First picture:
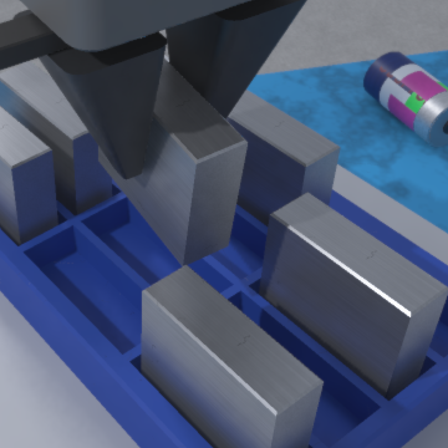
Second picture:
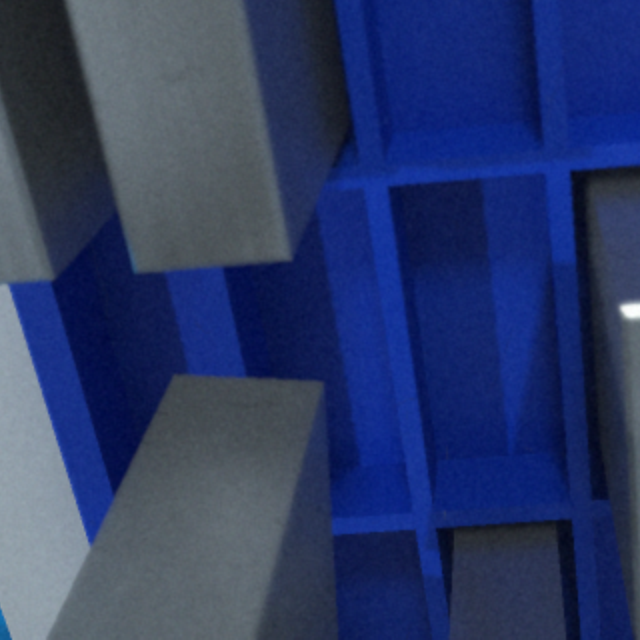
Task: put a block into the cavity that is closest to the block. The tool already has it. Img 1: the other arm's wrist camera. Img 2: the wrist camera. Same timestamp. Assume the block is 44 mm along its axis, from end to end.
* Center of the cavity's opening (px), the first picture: (153,251)
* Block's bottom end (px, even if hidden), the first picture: (159,202)
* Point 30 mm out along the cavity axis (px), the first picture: (154,184)
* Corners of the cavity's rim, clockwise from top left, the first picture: (80,221), (127,196), (233,284), (184,315)
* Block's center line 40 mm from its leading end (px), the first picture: (168,107)
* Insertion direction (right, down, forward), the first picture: [0.06, 0.76, 0.65]
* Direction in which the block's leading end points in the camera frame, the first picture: [0.02, 0.69, 0.73]
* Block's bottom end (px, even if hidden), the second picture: (267,535)
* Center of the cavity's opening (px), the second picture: (317,367)
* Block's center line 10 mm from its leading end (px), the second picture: (245,609)
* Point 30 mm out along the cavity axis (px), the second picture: (273,516)
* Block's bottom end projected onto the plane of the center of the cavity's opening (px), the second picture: (307,399)
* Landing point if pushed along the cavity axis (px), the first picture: (158,263)
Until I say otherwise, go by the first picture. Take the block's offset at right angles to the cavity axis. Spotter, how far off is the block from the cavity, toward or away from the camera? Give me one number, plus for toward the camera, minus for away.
+5.4 mm
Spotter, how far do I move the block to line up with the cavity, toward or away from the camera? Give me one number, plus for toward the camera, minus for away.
-5.4 mm
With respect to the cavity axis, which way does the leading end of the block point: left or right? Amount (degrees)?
Left, 2.5 degrees
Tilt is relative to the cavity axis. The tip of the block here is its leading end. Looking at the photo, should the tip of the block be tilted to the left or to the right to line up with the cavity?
To the right.
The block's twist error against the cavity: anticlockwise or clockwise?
The twist error is clockwise.
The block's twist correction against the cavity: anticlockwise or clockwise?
The twist correction is anticlockwise.
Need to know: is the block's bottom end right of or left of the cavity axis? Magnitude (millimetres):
Right, 1.7 mm
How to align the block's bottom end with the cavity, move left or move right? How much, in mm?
Left, 1.7 mm
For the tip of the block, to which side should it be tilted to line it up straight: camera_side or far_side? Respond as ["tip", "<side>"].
["tip", "camera_side"]
